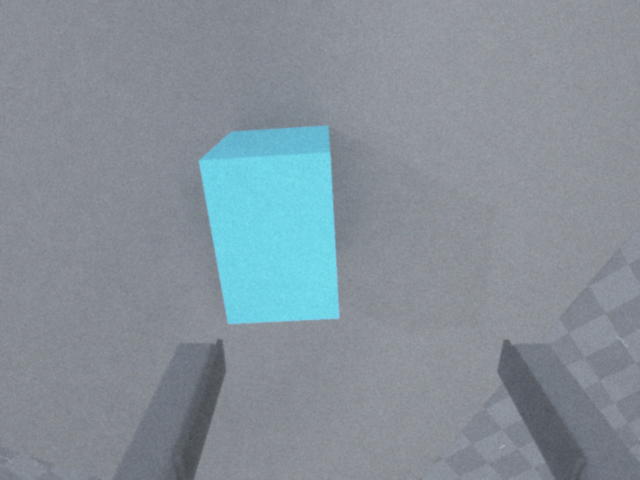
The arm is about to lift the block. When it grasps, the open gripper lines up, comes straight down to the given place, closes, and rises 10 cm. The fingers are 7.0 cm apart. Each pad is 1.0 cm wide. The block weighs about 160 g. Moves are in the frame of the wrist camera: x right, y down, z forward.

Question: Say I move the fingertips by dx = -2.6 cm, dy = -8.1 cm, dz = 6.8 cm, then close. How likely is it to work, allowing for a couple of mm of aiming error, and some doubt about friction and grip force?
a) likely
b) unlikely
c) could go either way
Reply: b
